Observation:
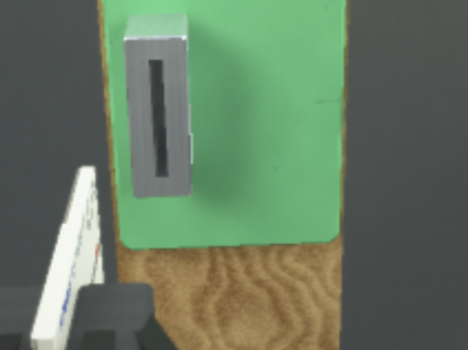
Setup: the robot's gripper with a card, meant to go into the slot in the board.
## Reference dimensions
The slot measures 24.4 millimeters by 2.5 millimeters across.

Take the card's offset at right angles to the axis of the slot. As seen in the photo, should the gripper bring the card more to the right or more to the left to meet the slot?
It should bring it more to the right.

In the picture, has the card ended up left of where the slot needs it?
Yes

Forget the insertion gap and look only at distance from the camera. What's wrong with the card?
Too close to the camera.

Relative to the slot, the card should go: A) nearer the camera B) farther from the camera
B

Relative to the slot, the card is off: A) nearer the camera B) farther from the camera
A
